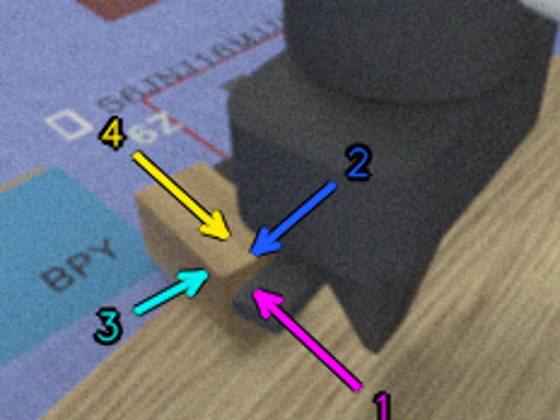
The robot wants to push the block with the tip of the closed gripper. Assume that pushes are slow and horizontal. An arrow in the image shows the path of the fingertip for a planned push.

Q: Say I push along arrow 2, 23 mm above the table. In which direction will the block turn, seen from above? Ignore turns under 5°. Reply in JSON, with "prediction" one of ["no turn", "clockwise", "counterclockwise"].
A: {"prediction": "clockwise"}
